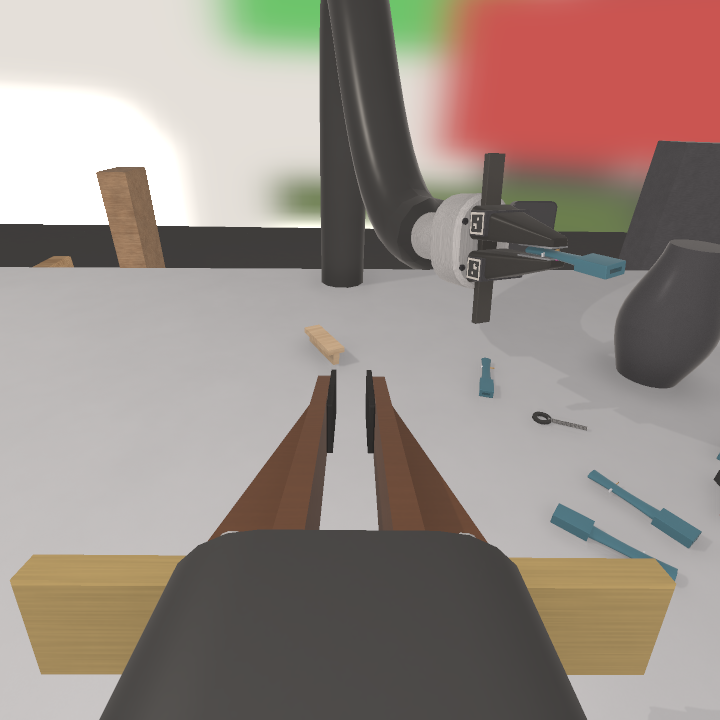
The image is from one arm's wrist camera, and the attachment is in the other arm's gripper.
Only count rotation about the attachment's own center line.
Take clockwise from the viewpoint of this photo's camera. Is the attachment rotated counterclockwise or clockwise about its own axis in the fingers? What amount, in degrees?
10° counterclockwise
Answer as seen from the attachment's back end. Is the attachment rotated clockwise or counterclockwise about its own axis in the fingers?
clockwise
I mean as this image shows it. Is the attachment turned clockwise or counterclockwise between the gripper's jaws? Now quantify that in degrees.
10° counterclockwise
